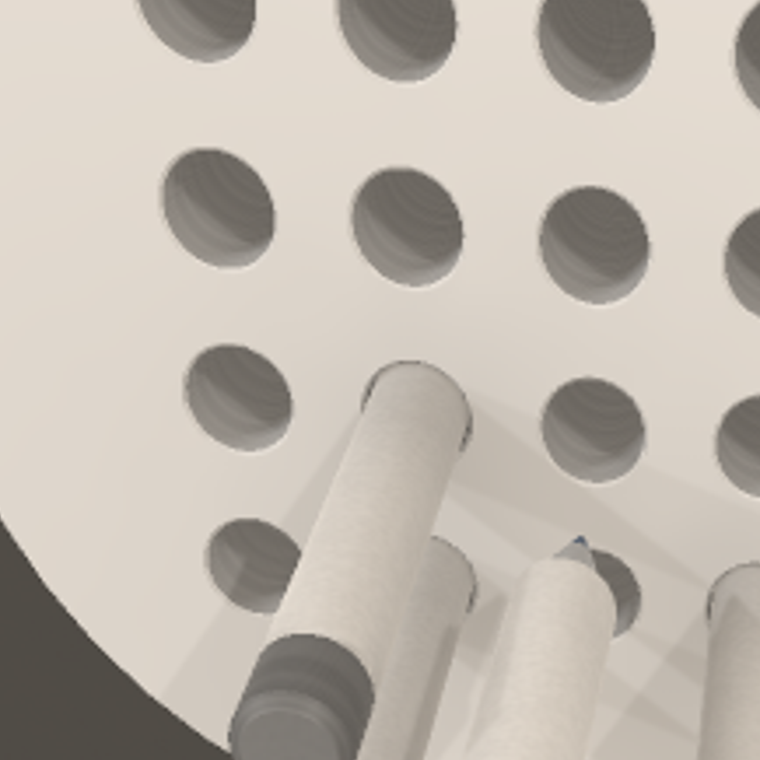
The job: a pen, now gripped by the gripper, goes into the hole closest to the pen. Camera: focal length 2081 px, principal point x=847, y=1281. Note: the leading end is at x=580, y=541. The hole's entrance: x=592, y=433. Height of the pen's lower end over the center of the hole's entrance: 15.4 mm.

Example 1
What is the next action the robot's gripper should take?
Move the pen 1 mm left and 3 mm toward the camera. Then slide it straight in.
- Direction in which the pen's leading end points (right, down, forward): [0.03, -0.71, 0.70]
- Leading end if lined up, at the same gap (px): x=577, y=505
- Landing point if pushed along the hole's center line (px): x=596, y=467
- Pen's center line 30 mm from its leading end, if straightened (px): x=544, y=712
